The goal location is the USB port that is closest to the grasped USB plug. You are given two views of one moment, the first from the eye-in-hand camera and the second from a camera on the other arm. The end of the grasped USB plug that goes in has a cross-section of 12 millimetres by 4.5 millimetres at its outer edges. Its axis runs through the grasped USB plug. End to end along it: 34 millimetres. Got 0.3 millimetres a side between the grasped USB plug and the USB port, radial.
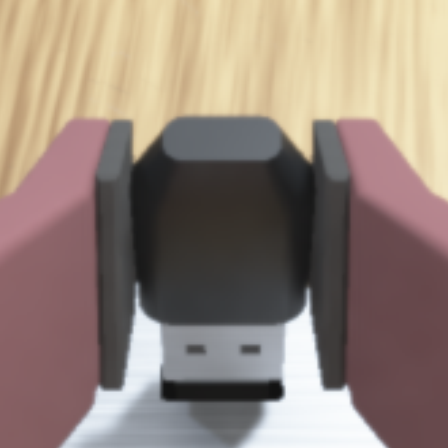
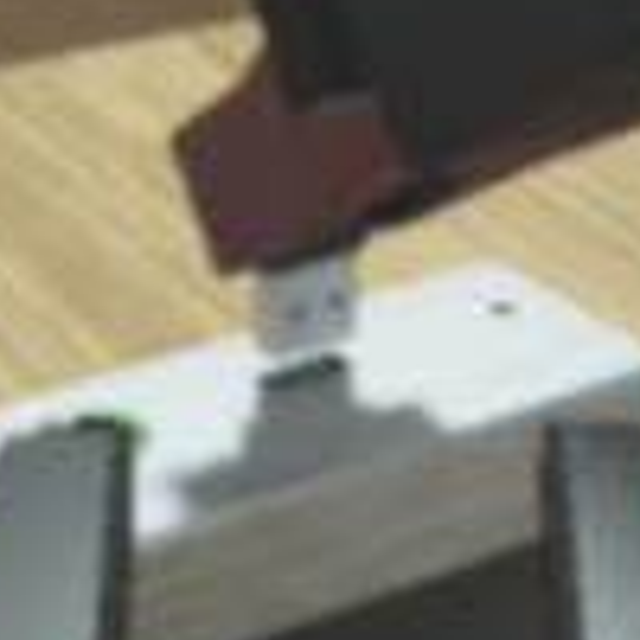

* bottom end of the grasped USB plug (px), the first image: (223, 361)
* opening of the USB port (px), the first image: (222, 379)
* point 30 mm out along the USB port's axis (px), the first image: (222, 196)
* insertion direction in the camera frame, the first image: [0.00, 0.63, 0.77]
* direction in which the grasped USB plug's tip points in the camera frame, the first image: [0.00, 0.63, 0.77]
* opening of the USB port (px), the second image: (305, 370)
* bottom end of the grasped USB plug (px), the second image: (305, 344)
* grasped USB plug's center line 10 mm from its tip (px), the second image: (305, 268)
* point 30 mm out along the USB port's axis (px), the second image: (304, 138)
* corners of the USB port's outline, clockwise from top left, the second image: (249, 375), (336, 349), (360, 364), (273, 392)
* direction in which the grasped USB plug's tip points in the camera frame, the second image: [0.00, 0.82, 0.57]
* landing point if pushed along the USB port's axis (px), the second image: (305, 370)
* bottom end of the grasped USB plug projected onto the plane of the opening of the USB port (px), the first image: (223, 379)
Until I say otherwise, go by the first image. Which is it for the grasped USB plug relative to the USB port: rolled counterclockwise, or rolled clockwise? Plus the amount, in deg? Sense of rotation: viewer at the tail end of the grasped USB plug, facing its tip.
0.0°
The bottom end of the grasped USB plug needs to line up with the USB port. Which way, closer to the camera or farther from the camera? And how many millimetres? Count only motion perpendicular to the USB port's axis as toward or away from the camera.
0.0 mm
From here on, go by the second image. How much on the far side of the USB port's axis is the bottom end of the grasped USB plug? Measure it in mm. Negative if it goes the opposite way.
0.0
